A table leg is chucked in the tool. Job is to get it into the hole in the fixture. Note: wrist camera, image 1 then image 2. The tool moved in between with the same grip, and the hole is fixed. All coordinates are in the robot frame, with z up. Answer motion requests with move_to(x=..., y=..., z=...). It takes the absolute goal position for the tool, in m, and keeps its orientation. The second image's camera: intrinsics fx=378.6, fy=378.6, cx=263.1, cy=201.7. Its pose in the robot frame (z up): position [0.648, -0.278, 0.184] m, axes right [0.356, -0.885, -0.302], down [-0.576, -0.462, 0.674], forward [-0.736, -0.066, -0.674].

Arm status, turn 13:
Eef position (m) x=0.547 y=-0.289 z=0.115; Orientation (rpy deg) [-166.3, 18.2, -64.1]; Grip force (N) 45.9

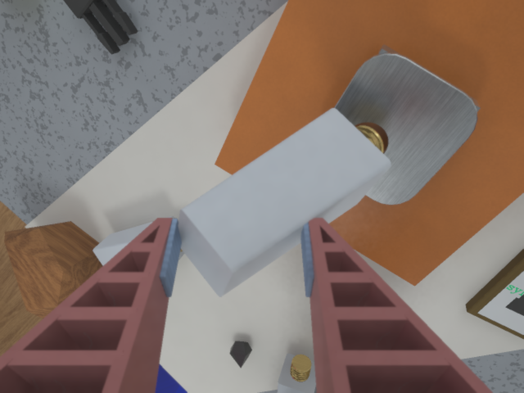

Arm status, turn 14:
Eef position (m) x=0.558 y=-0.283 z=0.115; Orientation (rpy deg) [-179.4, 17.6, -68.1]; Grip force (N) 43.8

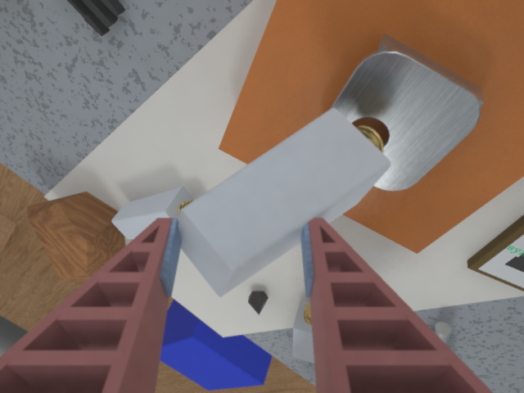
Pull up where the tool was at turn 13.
x=0.547 y=-0.289 z=0.115

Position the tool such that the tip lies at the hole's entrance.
move_to(x=0.554, y=-0.284, z=0.103)
